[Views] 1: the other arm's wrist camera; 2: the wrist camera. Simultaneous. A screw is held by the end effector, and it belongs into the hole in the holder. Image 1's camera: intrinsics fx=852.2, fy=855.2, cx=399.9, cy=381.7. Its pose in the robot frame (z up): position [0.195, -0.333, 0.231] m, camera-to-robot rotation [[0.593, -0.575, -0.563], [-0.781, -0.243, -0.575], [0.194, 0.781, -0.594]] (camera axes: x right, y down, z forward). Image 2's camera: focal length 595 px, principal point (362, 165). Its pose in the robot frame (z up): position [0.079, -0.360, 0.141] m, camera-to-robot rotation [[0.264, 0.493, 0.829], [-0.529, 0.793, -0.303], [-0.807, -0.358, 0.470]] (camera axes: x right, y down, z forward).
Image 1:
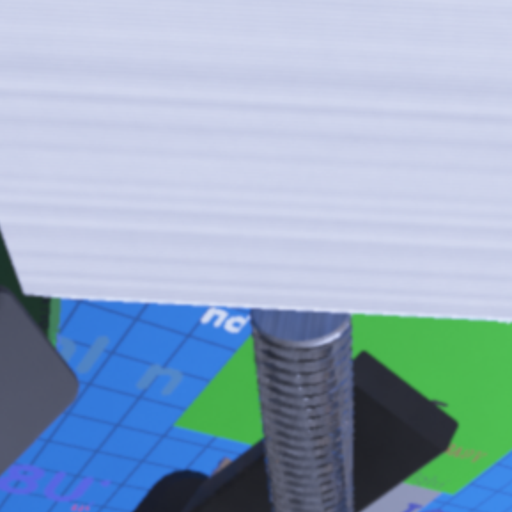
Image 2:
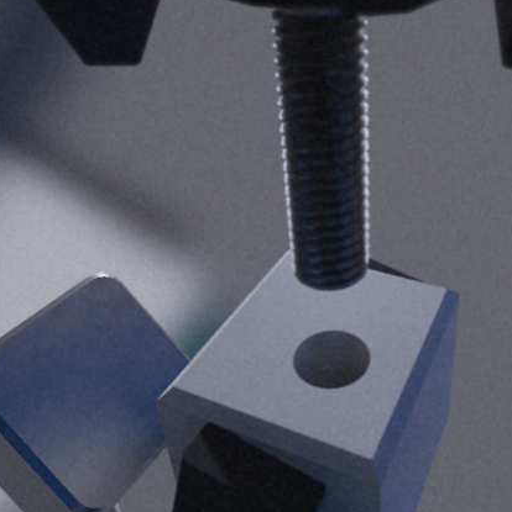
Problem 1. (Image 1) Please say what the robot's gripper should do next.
It's lined up and straight, so guide it straight in.
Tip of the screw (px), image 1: (300, 308)
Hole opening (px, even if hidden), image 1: (289, 162)
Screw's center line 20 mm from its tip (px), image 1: (308, 443)
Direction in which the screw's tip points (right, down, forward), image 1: [0.04, -0.69, -0.72]
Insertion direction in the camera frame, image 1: [0.04, -0.69, -0.72]
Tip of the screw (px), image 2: (330, 268)
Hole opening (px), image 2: (331, 358)
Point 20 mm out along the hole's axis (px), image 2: (326, 242)
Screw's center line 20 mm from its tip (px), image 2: (324, 127)
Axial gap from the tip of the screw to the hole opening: 15.9 mm
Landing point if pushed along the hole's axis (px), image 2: (334, 358)
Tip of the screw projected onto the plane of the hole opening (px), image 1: (291, 160)
